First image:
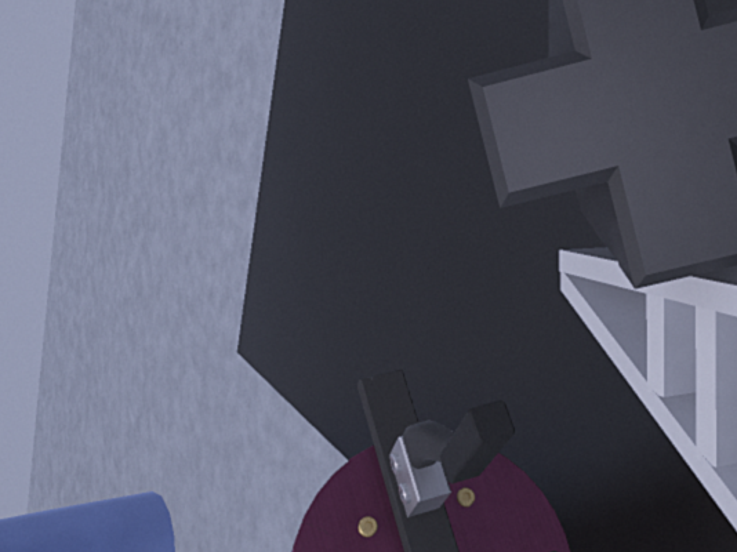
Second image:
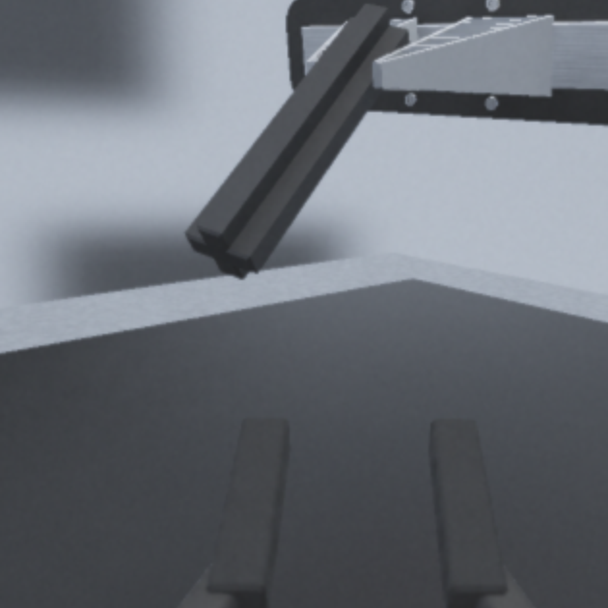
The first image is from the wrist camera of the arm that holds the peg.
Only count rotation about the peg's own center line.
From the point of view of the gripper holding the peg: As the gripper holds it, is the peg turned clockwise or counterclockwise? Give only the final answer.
Counterclockwise
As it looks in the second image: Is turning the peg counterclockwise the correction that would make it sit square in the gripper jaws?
Yes
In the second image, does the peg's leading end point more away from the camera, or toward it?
Toward
